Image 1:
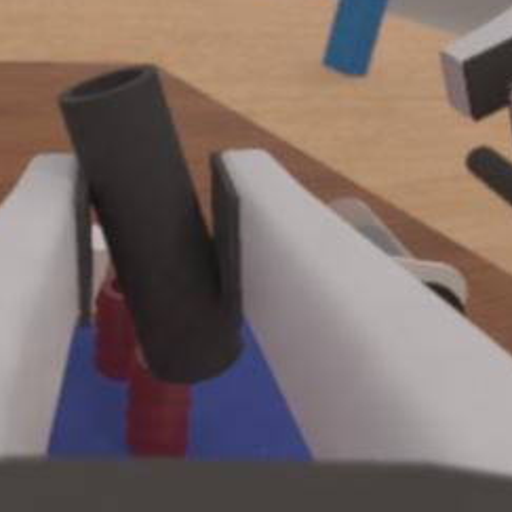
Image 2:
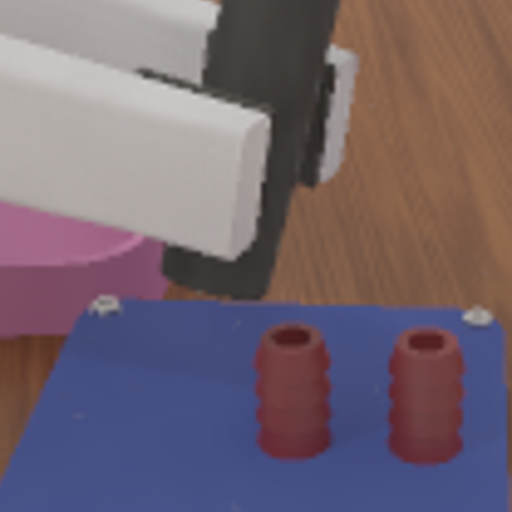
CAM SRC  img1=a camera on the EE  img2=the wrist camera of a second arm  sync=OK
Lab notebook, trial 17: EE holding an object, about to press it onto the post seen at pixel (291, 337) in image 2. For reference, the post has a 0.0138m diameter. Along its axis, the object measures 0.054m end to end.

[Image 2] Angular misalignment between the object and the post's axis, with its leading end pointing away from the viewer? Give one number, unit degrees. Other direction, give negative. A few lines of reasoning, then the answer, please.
If it were straight, the object would be seen about 62° from end-on
It's seen about 76° from end-on
Its tail end leans 76 - 62 = 14° away from the viewer, so its leading end points toward the viewer
Answer: -14
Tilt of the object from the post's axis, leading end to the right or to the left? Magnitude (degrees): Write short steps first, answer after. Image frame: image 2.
Leading end at (213, 281)
30 mm back along its center line: (254, 112)
If it were straight, that would be at (203, 118)
The difference has a component of 50.4 px to the right
At about 6.12 px/mm, that's 50.4 / 6.12 = 8.2 mm
Its tail end leans asin(8.2 / 30) = 16° that way, so its leading end points to the left
Answer: 16° left
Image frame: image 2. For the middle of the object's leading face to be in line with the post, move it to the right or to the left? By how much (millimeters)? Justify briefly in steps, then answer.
Leading end at (213, 281), post at (291, 337)
Gap along the axis ≈ 11.3 mm
Pushed straight on, it lands at (217, 338)
Its miss has a component of 74.2 px to the left
Scale that way ≈ 5.71 px/mm
Offset = 74.2 / 5.71 = 13.0 mm
Answer: 13.0 mm right
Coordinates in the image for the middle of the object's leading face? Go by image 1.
(194, 352)
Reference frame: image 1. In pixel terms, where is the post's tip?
(161, 355)
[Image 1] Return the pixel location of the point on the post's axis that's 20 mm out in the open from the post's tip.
(165, 272)
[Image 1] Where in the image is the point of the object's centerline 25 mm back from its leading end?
(154, 230)
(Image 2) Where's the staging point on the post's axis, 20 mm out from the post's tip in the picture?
(288, 236)
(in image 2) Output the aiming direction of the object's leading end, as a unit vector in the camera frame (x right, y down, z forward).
[-0.26, 0.93, 0.25]
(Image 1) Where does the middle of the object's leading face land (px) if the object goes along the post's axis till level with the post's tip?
(191, 401)
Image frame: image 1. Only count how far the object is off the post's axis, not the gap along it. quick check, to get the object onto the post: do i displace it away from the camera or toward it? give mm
away from the camera, 11.3 mm
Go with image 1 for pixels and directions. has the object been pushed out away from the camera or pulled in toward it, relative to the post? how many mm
pulled in toward the camera, 11.3 mm
